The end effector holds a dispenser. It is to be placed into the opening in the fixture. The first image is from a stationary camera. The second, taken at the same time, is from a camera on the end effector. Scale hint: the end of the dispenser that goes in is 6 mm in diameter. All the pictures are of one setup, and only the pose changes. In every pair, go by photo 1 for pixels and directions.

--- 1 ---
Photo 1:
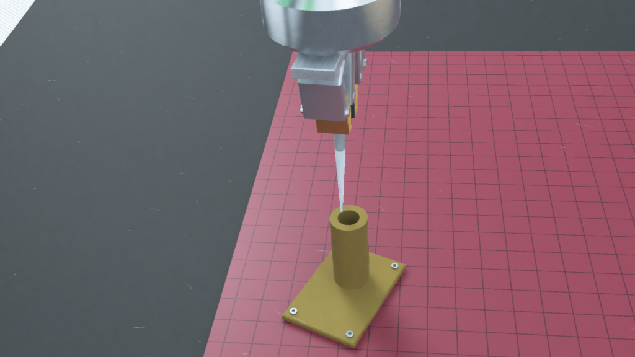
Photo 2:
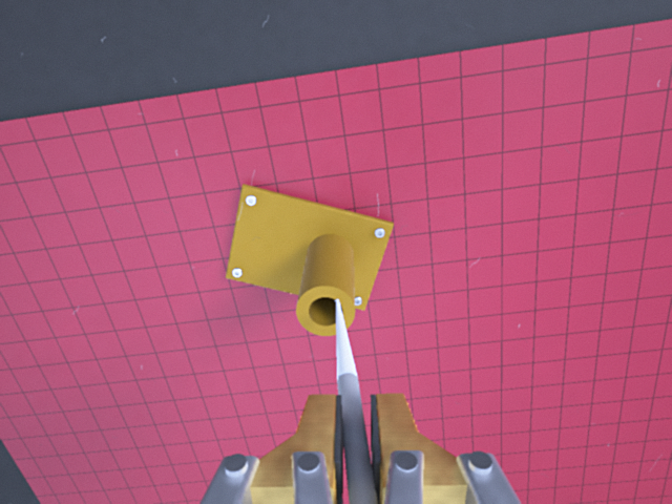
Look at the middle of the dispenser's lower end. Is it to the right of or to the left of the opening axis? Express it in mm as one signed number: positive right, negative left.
-3.9

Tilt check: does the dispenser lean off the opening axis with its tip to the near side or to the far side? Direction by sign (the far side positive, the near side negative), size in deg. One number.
-5

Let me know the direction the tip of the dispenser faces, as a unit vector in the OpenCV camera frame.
[0.04, 0.83, 0.56]

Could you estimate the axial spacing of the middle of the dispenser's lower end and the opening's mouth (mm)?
0.2

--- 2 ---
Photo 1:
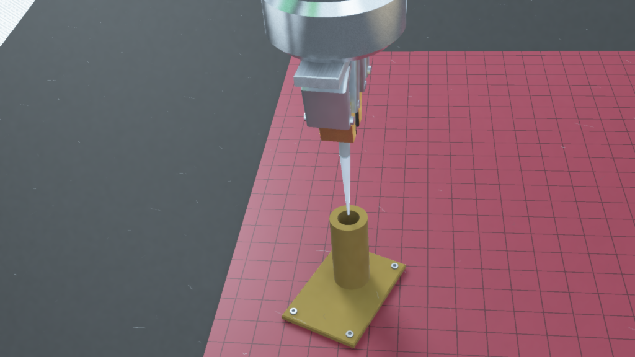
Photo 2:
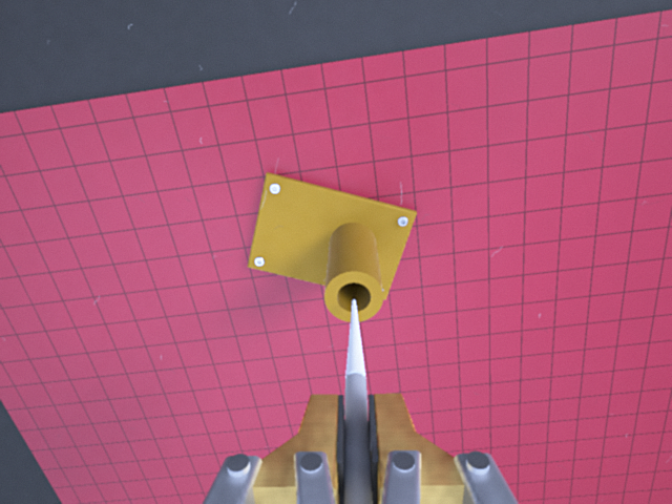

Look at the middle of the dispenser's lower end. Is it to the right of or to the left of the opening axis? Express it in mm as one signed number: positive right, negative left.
0.0

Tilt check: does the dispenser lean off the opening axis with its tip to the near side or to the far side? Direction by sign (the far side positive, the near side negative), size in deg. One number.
0

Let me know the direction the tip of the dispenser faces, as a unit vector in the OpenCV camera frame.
[0.07, 0.78, 0.63]

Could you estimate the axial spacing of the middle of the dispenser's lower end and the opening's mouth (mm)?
2.6
